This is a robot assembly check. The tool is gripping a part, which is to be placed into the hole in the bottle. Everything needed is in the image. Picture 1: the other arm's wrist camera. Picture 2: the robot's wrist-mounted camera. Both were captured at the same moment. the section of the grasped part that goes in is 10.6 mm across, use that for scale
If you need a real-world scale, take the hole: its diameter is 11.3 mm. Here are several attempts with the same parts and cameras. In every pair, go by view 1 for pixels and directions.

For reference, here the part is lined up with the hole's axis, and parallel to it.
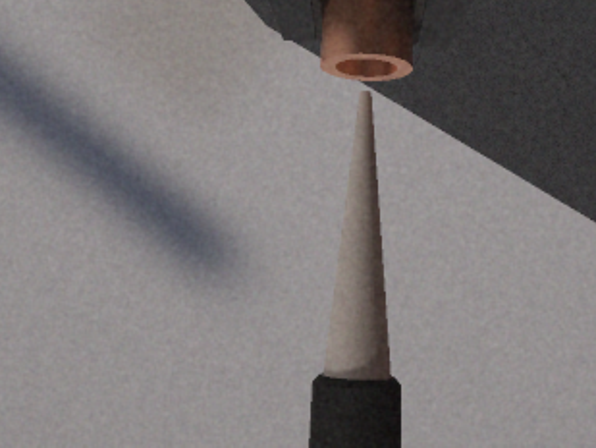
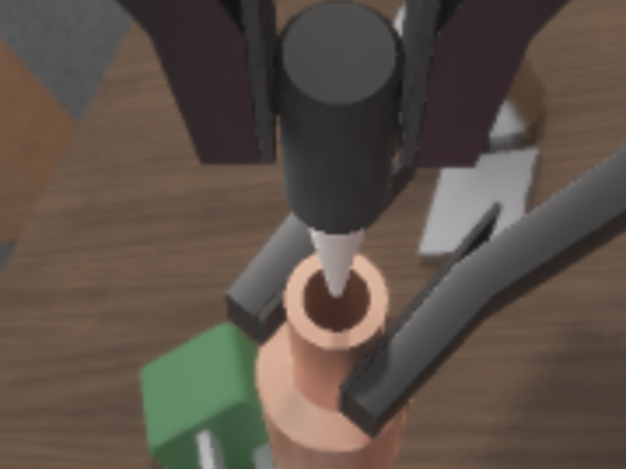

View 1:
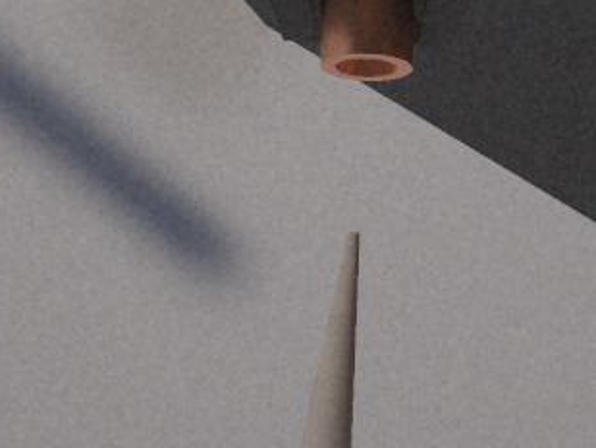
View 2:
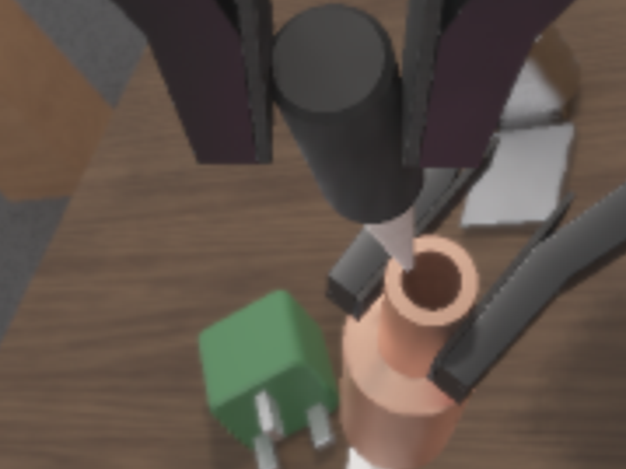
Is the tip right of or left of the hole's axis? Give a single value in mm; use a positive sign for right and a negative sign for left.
-1.3
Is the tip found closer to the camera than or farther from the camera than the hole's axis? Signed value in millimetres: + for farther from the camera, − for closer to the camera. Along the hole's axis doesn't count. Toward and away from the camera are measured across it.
7.7
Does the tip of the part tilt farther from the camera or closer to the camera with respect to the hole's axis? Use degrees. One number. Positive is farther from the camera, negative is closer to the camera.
-6.8
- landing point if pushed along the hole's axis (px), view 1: [359, 79]

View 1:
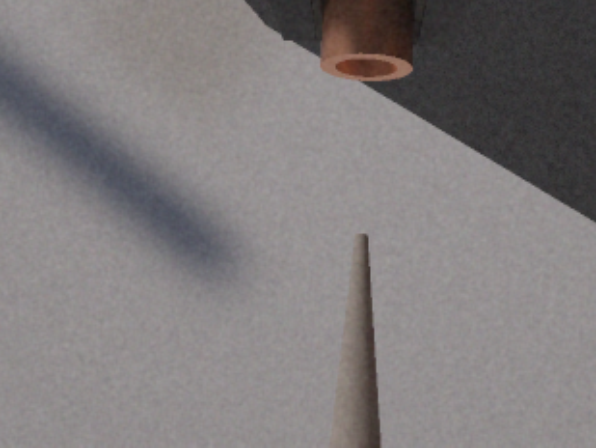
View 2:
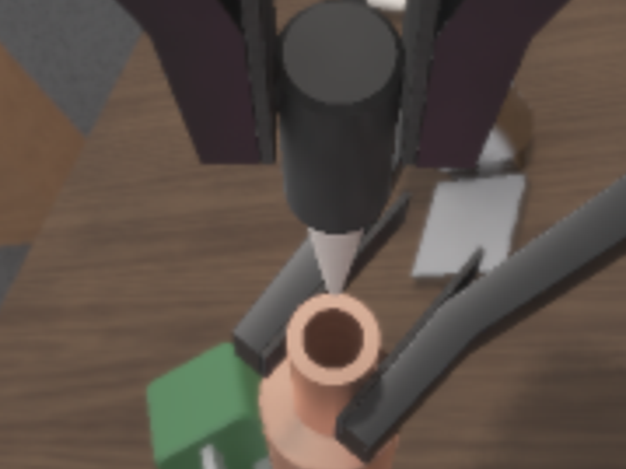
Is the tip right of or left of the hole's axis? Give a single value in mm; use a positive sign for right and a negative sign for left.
0.0
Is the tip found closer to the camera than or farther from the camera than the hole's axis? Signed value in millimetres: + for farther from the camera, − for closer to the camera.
-0.3
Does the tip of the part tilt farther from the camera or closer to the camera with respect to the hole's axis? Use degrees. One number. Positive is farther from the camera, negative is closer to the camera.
0.1
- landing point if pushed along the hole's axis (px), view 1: [366, 67]

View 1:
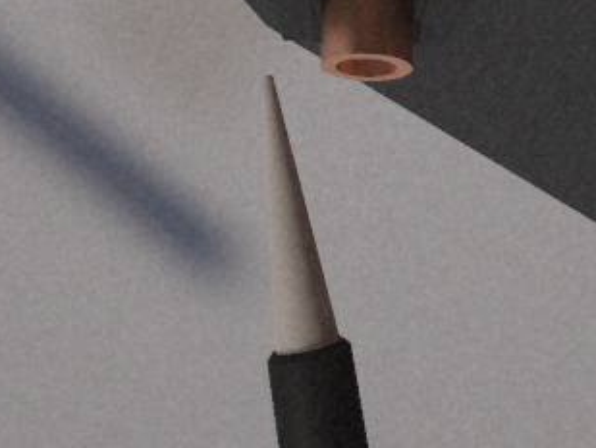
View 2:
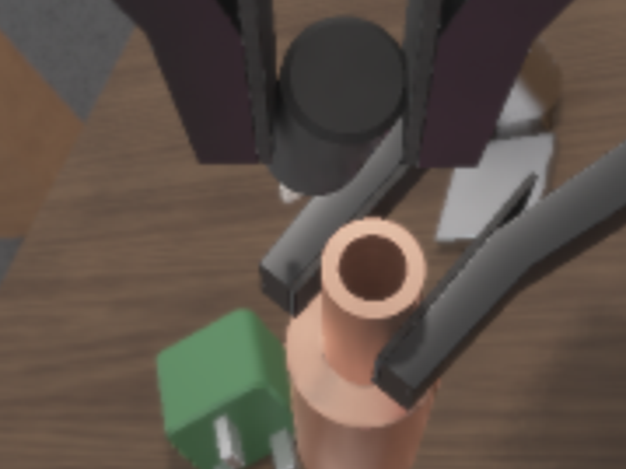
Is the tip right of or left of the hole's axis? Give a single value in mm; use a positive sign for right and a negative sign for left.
-17.9
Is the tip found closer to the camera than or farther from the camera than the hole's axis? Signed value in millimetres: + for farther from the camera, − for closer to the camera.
1.2
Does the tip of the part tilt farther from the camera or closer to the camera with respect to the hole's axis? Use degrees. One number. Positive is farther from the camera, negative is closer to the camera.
-5.0
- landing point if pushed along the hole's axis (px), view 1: [268, 64]

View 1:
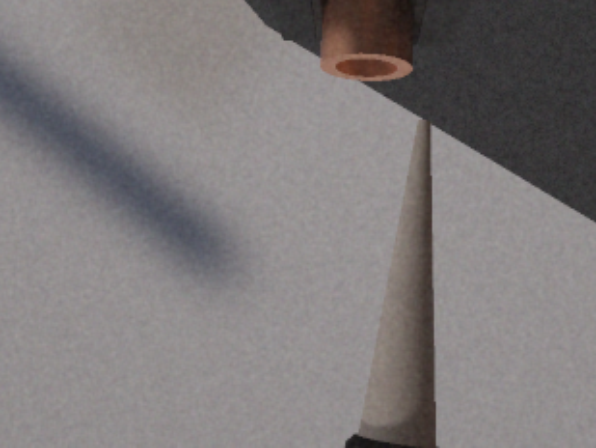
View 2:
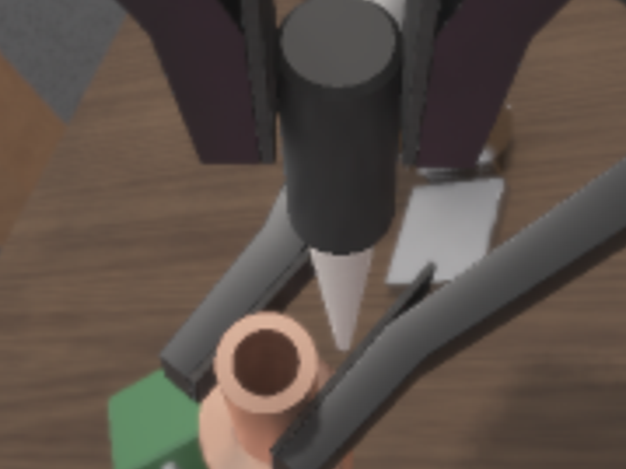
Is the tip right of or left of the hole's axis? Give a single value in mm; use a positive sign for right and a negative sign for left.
10.1
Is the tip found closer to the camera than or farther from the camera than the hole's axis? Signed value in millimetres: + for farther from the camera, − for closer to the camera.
-7.7
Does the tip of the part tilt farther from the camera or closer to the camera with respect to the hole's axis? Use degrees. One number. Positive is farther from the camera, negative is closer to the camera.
5.4
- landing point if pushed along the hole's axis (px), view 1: [423, 56]
